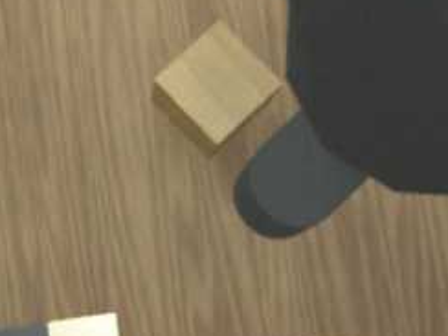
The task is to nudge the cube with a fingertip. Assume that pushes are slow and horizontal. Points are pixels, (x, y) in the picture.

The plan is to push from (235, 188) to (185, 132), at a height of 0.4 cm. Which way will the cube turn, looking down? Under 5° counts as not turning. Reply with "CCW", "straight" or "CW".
CW
